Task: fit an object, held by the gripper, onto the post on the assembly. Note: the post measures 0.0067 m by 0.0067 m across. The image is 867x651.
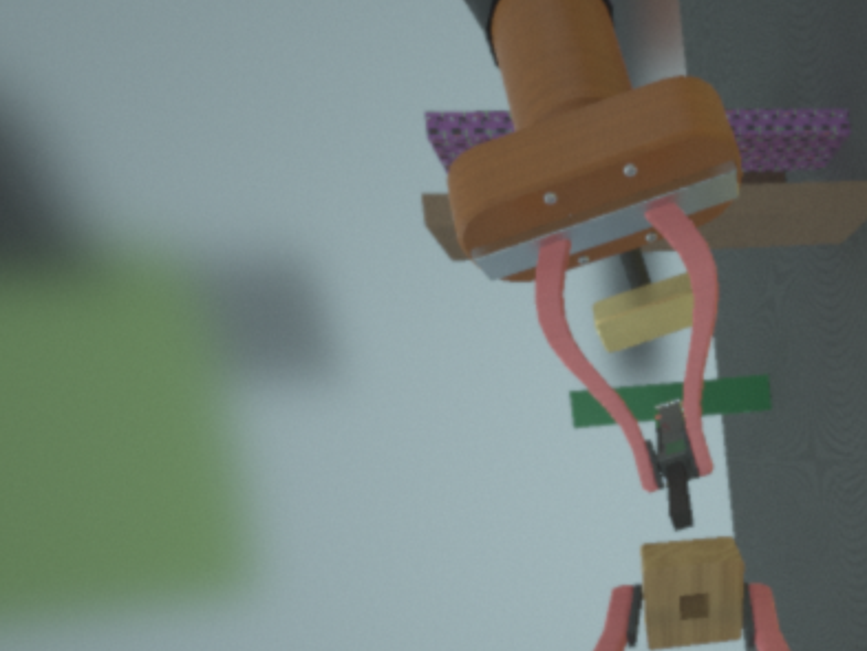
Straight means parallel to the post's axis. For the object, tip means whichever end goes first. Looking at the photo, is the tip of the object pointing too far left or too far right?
It's pointing too far left.

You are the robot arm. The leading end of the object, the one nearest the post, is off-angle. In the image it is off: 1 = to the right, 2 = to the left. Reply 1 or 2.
2

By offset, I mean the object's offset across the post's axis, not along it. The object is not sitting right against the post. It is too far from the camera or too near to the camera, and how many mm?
Too far from the camera, by 2.8 mm.

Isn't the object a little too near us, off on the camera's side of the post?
No

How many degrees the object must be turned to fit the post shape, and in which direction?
16° counterclockwise

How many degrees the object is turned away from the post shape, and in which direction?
16° clockwise

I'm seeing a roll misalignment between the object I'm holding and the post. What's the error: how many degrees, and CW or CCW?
16° CW
